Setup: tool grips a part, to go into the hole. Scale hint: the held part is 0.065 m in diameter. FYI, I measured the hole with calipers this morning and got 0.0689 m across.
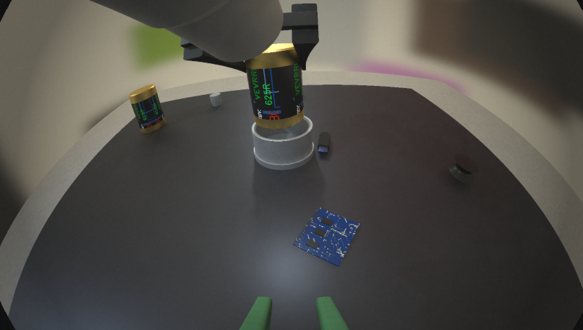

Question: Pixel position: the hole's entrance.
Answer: (282, 124)

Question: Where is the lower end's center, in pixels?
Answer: (279, 117)

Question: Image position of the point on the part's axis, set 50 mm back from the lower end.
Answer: (275, 81)

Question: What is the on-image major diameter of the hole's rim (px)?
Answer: 53 px

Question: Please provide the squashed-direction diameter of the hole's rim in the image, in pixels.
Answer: 24 px

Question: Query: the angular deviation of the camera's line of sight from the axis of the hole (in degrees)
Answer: 63°

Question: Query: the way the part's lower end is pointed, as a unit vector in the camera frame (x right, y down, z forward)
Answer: [0.07, 0.77, 0.63]

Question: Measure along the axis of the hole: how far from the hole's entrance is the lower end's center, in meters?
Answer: 0.0059 m

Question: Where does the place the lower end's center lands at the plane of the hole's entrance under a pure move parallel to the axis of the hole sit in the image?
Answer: (279, 121)

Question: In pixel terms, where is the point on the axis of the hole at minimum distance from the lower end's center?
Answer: (281, 120)

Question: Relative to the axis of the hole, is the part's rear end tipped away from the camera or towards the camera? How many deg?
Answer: Towards, 1°

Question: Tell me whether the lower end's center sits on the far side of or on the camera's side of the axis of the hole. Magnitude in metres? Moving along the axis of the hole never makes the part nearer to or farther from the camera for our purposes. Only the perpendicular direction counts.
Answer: Unclear from this view: somewhere between 0.0050 m to the far side and 0.0180 m to the far side. A closer look or another angle would help.

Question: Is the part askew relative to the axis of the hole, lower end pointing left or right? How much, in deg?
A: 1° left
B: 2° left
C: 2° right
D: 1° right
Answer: C

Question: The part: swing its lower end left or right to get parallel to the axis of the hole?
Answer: Left
